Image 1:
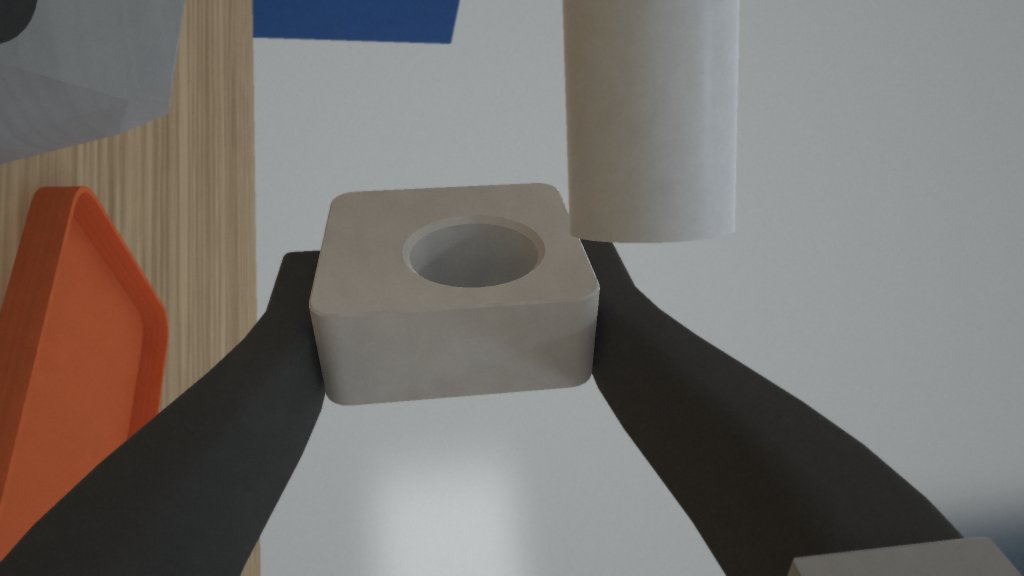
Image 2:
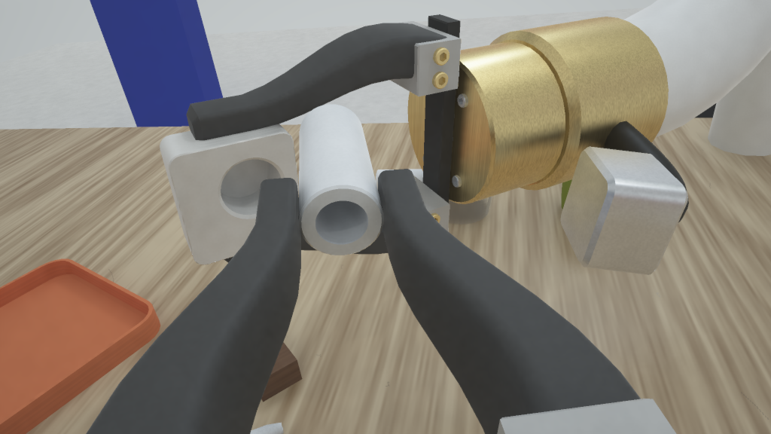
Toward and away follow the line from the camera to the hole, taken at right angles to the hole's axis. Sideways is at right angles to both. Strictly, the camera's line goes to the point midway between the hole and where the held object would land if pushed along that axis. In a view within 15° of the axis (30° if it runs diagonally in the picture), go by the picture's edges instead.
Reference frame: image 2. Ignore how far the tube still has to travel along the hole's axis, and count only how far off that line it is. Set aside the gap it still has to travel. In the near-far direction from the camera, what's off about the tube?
It's too near the camera.
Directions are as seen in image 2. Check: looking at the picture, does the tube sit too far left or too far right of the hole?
Too far right
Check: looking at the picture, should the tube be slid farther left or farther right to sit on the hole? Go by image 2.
Farther left
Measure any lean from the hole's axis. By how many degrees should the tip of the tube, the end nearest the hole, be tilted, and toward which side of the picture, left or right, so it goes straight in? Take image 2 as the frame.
18.7° to the left
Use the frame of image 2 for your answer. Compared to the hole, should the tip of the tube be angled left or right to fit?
Left.
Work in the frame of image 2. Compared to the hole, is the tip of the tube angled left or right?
Right.
